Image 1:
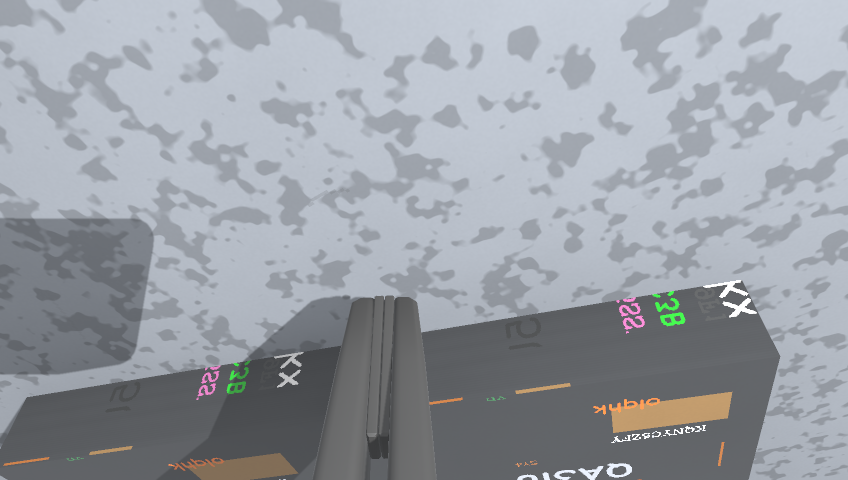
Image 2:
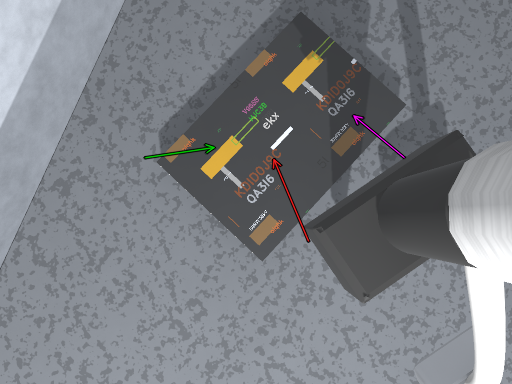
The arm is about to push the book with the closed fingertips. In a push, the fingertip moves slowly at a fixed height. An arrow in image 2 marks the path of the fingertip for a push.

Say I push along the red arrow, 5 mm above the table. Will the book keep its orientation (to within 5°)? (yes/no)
no
